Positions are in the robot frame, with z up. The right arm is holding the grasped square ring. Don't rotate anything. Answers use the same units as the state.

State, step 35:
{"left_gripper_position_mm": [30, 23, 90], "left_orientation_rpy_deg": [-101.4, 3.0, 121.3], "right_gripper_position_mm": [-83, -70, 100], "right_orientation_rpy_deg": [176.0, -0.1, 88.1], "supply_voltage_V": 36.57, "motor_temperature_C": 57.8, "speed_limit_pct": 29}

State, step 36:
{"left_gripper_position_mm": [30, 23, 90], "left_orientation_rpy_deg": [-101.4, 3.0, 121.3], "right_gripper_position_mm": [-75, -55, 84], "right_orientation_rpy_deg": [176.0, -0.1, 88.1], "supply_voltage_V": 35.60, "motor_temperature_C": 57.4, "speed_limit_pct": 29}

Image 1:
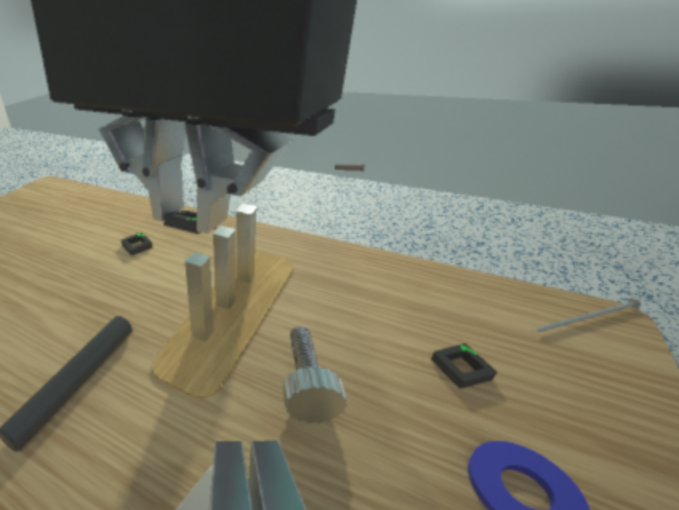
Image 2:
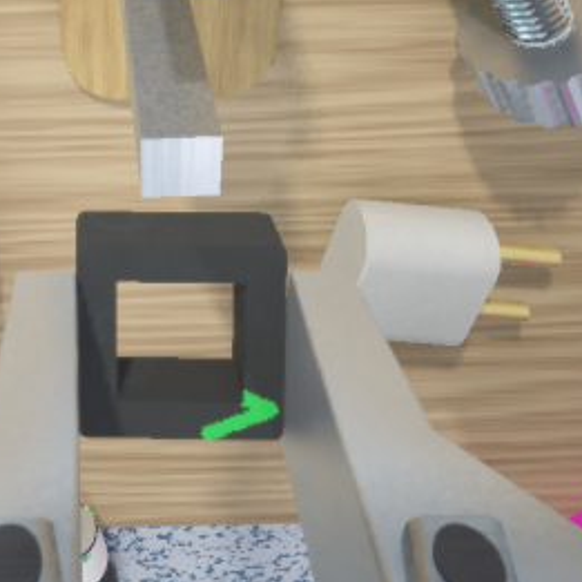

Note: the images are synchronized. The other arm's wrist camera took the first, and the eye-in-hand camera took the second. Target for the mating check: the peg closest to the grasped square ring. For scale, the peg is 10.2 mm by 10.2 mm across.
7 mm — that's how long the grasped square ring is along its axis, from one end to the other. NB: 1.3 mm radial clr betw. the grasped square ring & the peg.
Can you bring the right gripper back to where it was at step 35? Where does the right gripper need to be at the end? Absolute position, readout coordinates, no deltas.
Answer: [-83, -70, 100]
